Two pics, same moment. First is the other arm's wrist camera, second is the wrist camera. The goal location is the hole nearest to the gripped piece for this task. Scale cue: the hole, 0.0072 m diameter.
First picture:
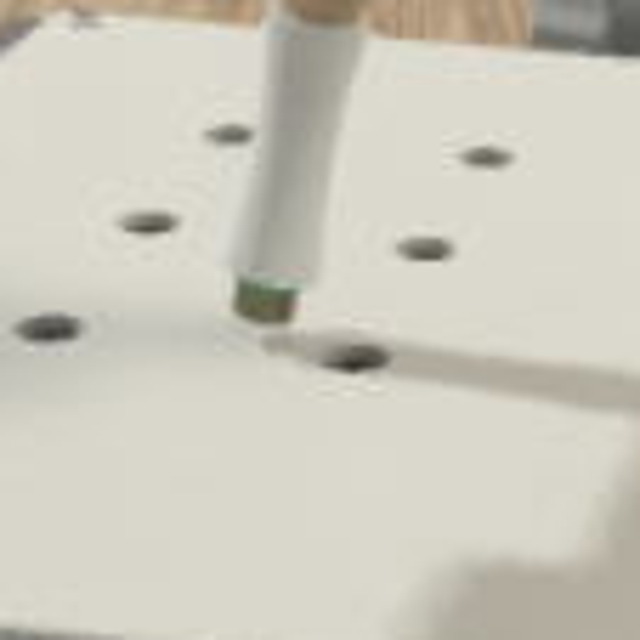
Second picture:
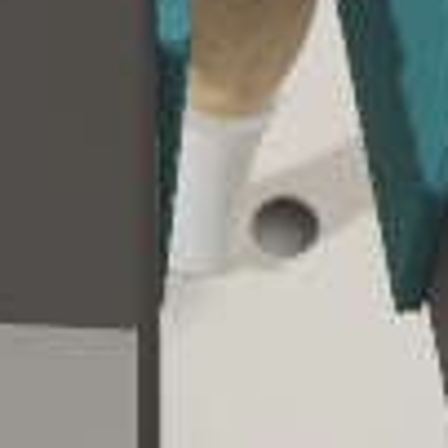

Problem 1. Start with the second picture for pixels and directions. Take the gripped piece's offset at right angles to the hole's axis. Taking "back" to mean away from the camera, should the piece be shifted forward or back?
back
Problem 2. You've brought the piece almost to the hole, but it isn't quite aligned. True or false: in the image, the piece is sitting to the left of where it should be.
True
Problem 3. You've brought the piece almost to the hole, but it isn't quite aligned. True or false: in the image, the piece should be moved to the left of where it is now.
False
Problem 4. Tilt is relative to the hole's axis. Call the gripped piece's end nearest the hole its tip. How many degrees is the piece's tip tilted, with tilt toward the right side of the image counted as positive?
-7.9°
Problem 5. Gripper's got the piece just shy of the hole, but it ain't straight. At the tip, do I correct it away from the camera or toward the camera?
Away
